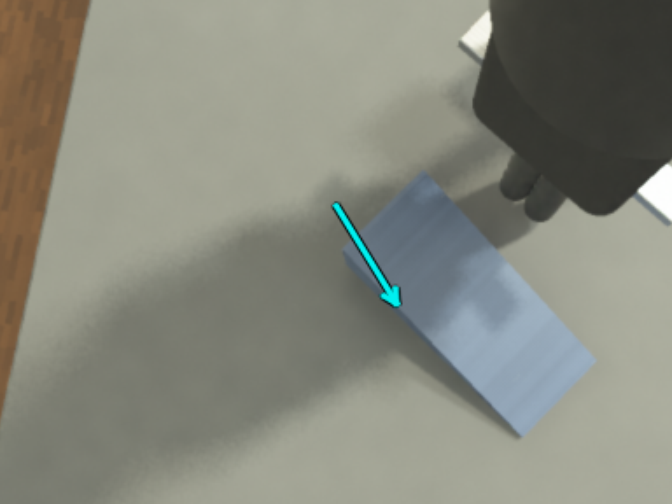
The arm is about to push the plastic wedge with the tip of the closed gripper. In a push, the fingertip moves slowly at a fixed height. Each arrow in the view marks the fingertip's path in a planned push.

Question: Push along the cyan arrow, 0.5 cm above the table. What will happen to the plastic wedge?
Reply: It slides, and turns counterclockwise by about 25° (seen from above).
